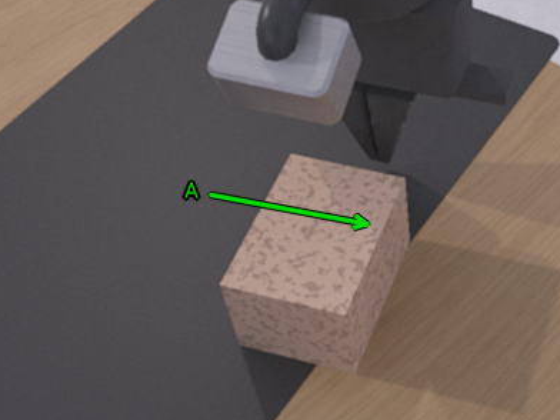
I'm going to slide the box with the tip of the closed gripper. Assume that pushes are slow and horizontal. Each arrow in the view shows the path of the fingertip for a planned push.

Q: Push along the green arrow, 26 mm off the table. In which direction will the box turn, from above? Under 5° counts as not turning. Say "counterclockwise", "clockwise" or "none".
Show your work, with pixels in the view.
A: The push goes from [211, 194] to [366, 223].
In the view, it goes mostly right.
The center of mass is at [322, 261]. Projected to the push's height, it's at [321, 255].
The push's line passes above the center of mass.
Pushing right, above the center of mass, turns it clockwise.
Answer: clockwise
